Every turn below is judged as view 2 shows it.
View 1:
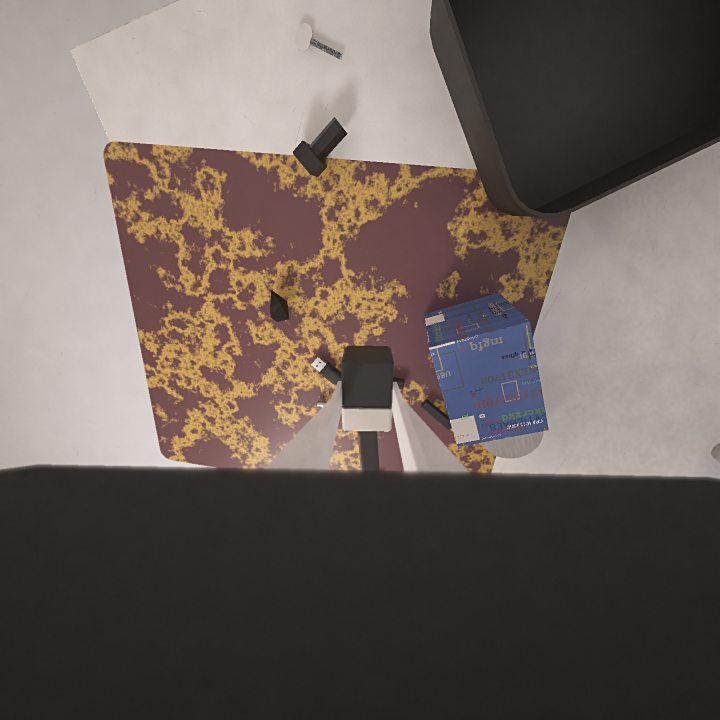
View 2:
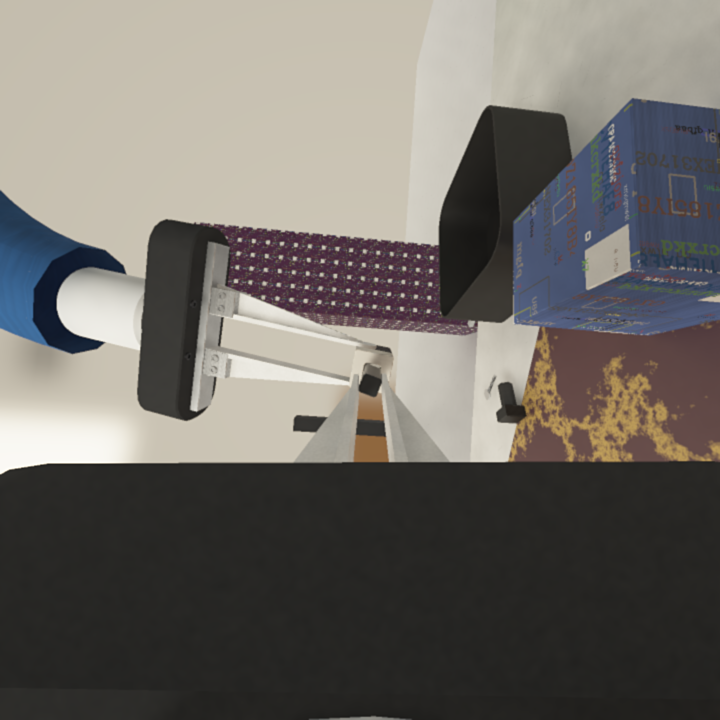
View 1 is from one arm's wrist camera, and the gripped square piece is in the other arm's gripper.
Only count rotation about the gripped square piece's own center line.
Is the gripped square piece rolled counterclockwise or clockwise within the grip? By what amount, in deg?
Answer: 21.7 degrees clockwise
